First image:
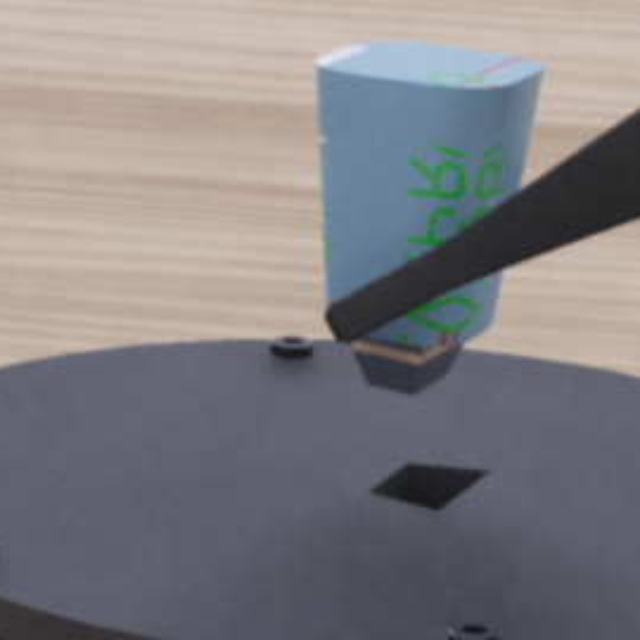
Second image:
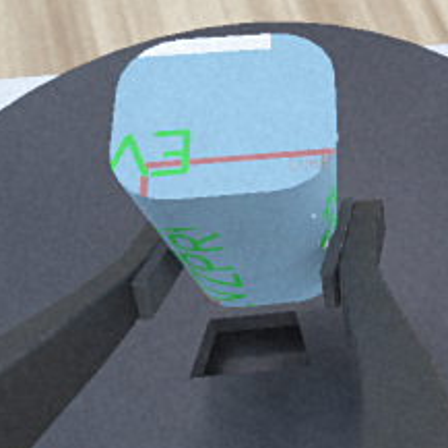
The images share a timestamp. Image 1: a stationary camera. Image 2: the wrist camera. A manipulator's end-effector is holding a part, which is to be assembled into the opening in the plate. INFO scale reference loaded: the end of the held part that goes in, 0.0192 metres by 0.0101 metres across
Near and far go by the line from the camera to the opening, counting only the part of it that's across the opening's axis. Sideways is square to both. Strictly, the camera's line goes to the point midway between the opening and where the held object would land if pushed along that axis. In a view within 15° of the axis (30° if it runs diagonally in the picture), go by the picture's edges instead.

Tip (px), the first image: [405, 381]
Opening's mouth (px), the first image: [426, 484]
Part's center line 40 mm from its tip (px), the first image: [429, 78]
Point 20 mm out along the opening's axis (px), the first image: [435, 335]
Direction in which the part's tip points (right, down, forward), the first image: [-0.06, 0.97, 0.25]
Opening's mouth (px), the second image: [251, 343]
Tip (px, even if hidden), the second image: [276, 275]
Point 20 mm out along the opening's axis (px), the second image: [223, 284]
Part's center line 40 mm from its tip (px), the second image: [228, 121]
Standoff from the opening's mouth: 11 mm
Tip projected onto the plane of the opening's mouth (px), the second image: [289, 308]
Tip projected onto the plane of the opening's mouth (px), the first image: [400, 464]

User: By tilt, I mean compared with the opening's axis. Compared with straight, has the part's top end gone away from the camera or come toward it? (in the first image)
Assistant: Away

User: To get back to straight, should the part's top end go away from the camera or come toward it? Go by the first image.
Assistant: Toward

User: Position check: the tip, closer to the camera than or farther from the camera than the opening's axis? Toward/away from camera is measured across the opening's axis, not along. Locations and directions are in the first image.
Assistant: Farther

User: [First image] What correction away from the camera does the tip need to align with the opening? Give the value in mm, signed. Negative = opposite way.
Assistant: -8

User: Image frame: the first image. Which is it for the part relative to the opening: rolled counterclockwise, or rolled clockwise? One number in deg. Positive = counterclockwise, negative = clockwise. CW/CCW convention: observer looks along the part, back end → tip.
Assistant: 1
